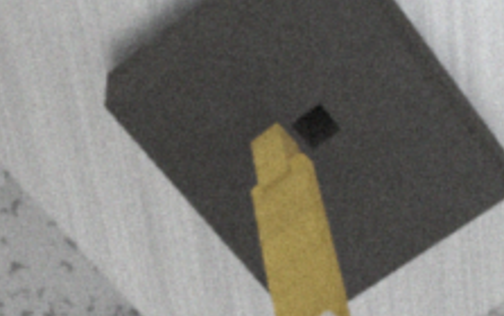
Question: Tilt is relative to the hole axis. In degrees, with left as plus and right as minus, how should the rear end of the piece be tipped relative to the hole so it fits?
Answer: +2°

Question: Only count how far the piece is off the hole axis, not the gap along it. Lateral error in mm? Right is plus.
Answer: -5.2 mm

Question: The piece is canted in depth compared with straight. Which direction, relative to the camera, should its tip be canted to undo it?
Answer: Away from the camera

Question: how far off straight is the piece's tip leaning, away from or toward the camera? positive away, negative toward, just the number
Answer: -3°

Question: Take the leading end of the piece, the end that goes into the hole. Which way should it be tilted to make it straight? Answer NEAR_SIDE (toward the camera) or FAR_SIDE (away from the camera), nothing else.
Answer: FAR_SIDE
